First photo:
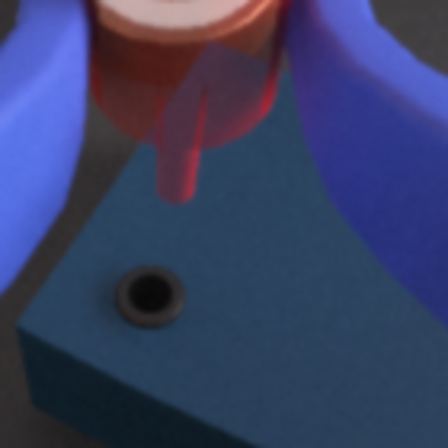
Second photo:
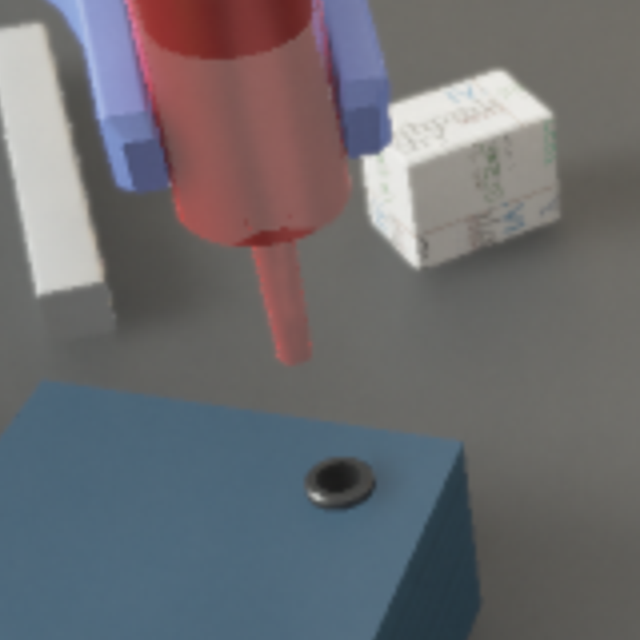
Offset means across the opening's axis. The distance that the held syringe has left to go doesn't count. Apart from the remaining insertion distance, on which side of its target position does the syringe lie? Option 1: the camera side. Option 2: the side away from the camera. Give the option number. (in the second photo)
1

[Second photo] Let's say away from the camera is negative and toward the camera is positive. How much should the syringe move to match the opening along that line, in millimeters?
-2.6 mm

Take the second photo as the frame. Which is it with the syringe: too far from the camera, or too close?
Too close to the camera, 2.6 mm.

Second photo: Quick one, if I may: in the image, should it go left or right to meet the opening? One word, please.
right

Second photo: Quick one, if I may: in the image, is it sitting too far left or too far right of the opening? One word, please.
left
